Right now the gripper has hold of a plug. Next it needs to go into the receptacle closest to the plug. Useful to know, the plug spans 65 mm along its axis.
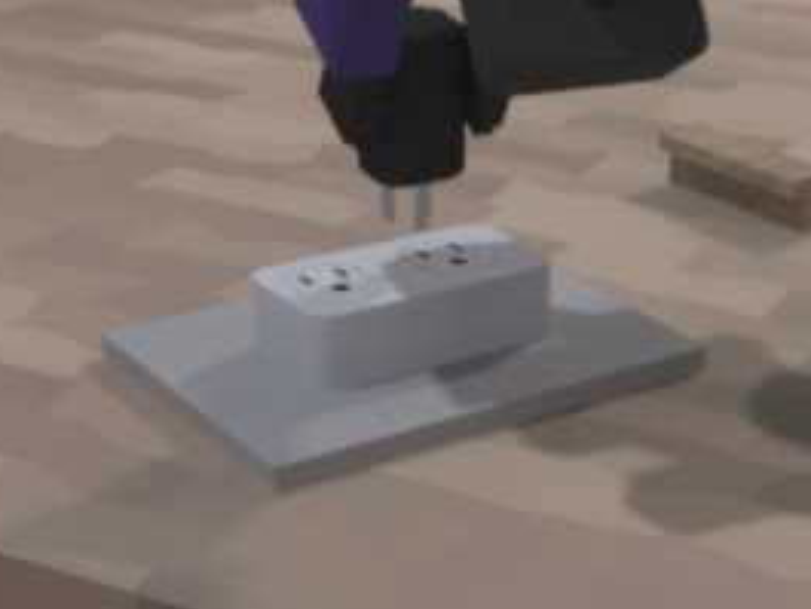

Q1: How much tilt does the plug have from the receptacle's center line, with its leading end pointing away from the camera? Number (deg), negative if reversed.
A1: 5

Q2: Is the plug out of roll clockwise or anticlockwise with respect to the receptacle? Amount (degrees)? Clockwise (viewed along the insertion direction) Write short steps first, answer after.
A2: Across its leading end, its midline runs from x=392, y=227 to x=433, y=218
Matched to the receptacle, that would run from x=394, y=228 to x=432, y=217
So it's rolled about 7° clockwise
=> clockwise, 7 degrees
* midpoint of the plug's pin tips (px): x=413, y=222
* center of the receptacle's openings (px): x=448, y=255
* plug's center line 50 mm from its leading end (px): x=409, y=69
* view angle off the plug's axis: 66 degrees
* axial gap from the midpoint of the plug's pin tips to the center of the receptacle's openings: 14.2 mm
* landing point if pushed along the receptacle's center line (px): x=414, y=265
